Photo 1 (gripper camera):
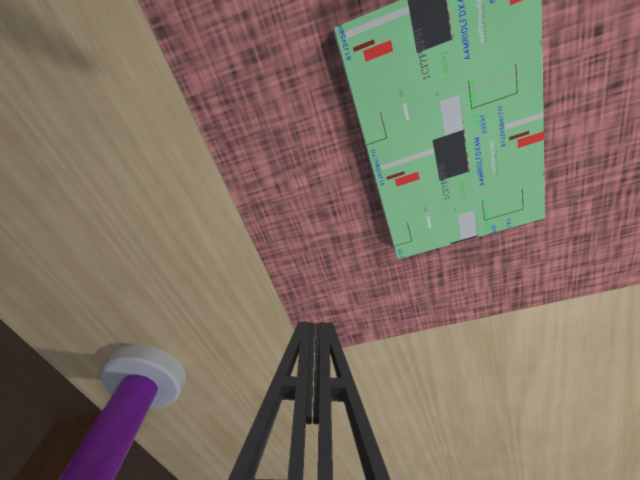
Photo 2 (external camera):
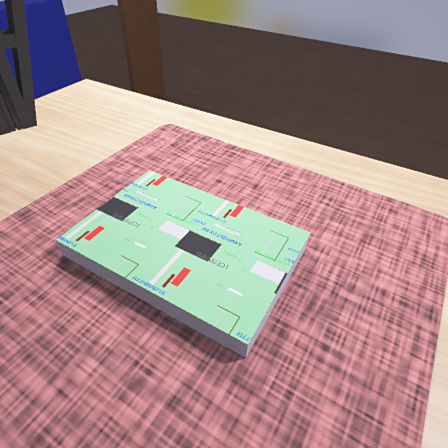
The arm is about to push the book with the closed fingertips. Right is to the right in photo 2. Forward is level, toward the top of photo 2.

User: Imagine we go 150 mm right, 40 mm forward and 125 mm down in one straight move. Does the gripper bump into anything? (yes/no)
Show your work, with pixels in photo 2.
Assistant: Path of the gripper's tip: [15, 128] to [328, 272]
Height above the table: 168 mm to 43 mm
Nothing is in the way.
Answer: no
